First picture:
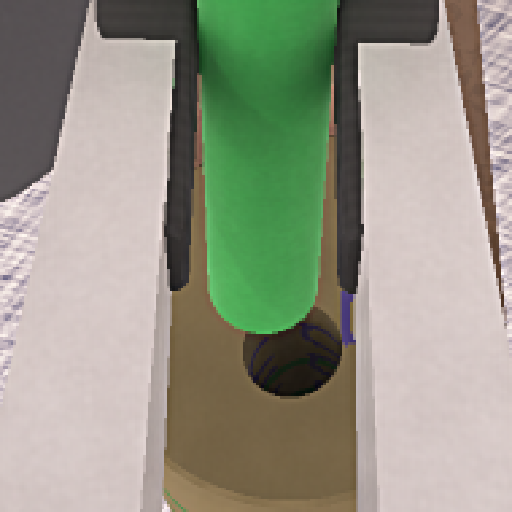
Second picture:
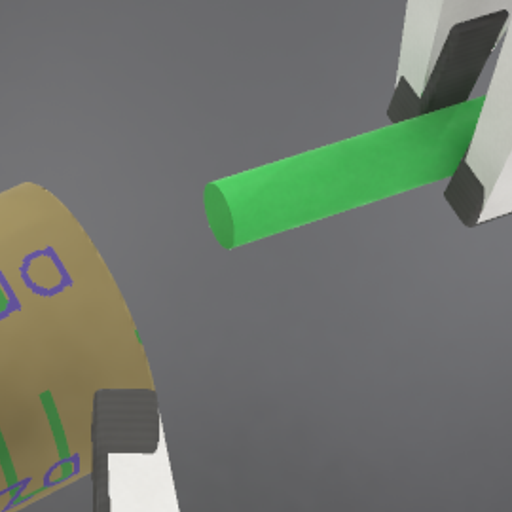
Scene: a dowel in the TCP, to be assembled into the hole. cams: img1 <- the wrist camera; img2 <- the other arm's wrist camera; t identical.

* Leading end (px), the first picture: [263, 282]
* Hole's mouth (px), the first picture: [292, 348]
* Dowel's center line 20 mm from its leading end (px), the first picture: [264, 177]
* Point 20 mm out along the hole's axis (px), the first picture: [267, 262]
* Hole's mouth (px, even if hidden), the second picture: [82, 293]
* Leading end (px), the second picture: [218, 216]
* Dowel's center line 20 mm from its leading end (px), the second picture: [335, 178]
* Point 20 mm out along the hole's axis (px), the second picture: [193, 240]
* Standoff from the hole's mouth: 23.9 mm
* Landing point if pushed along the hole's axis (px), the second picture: [83, 279]
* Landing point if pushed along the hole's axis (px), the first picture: [293, 384]
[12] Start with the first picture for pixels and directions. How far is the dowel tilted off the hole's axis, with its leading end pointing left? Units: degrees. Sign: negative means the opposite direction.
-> 8
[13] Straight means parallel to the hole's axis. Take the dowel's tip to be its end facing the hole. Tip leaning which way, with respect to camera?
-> Away from the camera.
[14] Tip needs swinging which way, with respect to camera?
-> Toward the camera.
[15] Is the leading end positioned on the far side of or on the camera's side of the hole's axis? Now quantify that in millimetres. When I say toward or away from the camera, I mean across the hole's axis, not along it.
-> 4.0 mm to the camera's side
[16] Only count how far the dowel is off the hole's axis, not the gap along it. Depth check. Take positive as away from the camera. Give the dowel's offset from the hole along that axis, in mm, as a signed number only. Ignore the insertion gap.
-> -4.0
